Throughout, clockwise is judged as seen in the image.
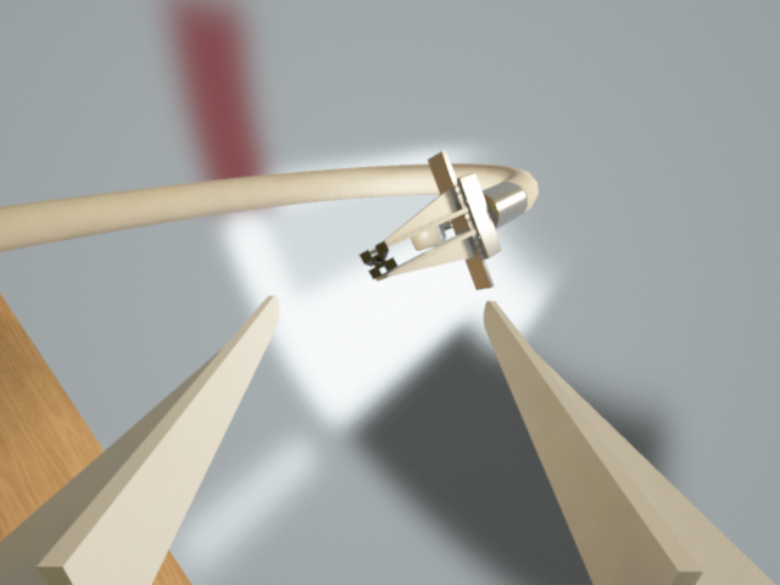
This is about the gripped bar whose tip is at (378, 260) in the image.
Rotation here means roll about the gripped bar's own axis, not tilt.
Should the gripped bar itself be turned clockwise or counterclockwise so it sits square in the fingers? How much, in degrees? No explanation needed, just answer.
Clockwise, 7°

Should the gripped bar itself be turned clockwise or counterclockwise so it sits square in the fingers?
Clockwise
